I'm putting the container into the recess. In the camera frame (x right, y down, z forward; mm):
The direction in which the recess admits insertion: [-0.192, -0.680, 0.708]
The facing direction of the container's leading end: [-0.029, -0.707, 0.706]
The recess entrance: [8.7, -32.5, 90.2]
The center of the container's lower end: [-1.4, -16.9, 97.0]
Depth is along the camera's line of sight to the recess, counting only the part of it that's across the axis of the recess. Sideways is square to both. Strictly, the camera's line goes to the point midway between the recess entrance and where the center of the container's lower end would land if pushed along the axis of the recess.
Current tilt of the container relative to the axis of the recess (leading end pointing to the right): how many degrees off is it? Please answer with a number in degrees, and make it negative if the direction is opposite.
+9
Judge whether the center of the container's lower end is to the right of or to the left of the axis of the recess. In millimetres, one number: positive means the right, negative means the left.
-16
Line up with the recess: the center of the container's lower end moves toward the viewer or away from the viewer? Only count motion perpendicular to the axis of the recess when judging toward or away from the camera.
toward
